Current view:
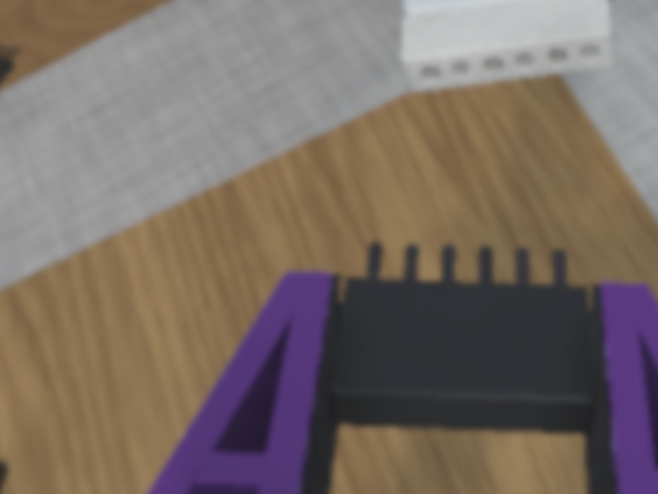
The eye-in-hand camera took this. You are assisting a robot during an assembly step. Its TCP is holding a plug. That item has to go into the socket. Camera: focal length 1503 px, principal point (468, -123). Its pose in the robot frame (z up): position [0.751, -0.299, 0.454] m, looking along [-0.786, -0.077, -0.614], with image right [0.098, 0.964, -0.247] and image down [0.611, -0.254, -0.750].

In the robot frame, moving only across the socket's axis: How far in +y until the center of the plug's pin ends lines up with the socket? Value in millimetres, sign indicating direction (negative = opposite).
5
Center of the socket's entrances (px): (509, 63)
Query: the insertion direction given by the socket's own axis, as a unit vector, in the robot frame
[-0.99, 0.09, -0.05]
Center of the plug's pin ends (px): (467, 250)
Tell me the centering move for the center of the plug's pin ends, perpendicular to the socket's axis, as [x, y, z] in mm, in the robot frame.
[0.4, 4.6, 0.0]
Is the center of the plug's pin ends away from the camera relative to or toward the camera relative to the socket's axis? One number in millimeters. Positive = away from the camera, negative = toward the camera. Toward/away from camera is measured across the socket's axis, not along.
1
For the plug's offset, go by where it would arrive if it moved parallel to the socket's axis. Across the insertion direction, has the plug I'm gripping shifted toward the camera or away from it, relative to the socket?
It has shifted away from the camera.
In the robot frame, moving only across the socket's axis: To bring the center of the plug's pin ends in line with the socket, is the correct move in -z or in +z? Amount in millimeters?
0 mm
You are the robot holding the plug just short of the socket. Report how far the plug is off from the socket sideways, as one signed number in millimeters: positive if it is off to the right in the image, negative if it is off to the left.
-5 mm
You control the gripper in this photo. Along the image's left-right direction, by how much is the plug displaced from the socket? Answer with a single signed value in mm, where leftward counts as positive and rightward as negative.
+5 mm
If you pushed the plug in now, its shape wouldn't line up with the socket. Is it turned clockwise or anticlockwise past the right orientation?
It's turned clockwise past it.
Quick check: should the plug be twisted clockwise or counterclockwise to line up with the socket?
counterclockwise
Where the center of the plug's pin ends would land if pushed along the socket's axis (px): (467, 71)
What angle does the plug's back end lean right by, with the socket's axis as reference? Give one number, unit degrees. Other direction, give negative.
-1
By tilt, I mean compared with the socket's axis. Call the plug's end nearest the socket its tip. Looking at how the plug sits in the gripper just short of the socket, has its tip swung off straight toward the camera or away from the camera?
Its tip has swung 8° away from the camera.
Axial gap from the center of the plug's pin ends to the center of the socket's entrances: 24 mm
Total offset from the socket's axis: 5 mm
